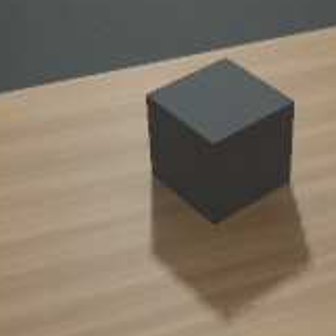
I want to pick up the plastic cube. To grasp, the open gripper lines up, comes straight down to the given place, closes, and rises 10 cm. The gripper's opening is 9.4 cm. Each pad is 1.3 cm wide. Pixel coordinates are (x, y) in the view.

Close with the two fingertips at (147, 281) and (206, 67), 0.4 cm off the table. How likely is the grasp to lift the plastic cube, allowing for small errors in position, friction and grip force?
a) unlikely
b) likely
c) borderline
a
